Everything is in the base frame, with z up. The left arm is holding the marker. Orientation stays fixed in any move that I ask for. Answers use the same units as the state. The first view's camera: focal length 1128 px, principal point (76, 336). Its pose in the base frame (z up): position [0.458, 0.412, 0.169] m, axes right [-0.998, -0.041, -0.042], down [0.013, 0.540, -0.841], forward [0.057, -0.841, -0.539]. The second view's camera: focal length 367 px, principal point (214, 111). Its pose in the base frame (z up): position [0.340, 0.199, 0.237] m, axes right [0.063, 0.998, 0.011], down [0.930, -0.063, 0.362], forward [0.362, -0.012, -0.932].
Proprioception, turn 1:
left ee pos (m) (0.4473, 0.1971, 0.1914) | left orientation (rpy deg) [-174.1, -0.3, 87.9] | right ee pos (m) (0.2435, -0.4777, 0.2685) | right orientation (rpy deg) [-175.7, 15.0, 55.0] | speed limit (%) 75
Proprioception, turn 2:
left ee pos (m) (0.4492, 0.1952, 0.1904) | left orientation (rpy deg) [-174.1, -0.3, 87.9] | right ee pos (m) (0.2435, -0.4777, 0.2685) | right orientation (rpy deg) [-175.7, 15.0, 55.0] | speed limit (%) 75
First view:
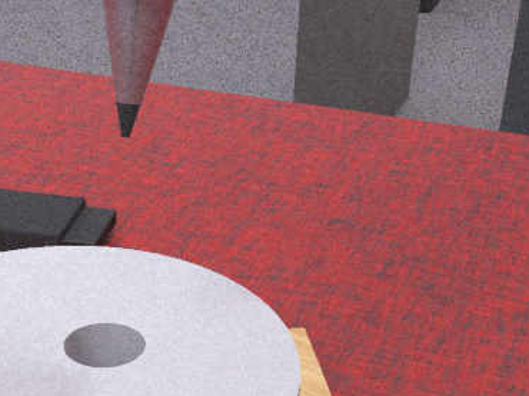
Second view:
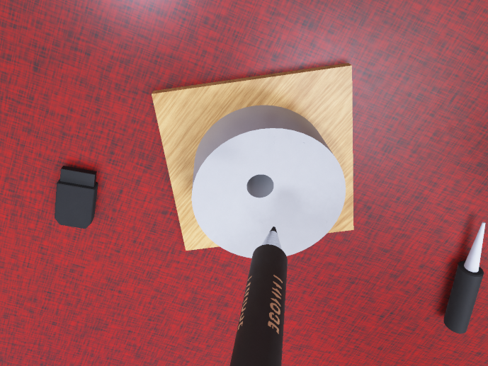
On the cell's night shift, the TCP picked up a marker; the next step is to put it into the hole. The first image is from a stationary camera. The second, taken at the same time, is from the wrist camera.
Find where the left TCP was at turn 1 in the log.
(0.4473, 0.1971, 0.1914)

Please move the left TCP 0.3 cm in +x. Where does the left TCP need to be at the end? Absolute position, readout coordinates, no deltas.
(0.4522, 0.1952, 0.1904)

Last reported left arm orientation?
[-174.1, -0.3, 87.9]

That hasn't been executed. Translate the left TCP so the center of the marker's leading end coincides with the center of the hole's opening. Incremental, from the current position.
(0.0051, -0.0011, -0.0451)
